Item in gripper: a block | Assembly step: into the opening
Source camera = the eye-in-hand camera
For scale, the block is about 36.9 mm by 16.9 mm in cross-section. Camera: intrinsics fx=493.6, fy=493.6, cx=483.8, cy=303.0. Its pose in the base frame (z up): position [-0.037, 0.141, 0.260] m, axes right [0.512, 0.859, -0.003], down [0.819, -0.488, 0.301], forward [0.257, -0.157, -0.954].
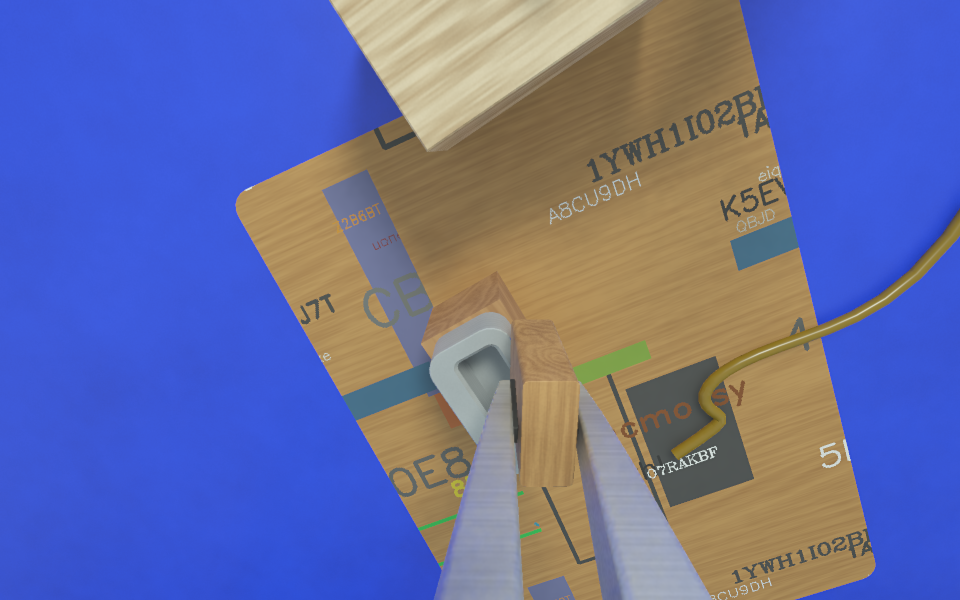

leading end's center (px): (531, 362)
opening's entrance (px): (497, 392)

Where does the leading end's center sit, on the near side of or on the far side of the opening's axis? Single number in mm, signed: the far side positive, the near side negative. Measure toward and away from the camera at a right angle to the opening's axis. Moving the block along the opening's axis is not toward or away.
-13

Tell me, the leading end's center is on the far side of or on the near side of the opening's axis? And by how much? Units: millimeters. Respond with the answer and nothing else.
13 mm to the near side

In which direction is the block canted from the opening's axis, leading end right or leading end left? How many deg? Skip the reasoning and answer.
1° left

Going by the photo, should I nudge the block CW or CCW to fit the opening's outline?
Nudge it 31° CCW.

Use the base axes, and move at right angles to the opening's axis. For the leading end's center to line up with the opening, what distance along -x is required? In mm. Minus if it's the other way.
-6
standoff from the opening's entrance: 2 mm
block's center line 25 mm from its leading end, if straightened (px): (537, 390)

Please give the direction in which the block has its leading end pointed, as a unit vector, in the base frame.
[-0.01, -0.01, -1.00]

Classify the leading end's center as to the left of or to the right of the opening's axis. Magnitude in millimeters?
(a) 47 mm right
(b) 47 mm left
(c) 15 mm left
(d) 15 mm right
d

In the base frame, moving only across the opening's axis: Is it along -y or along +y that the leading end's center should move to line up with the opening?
-y
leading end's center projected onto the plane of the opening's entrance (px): (530, 360)

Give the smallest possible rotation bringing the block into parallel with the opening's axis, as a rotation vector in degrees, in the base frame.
[1, -1, 0]
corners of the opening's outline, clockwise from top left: (454, 366), (493, 345), (539, 417), (501, 436)
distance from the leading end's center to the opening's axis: 20 mm
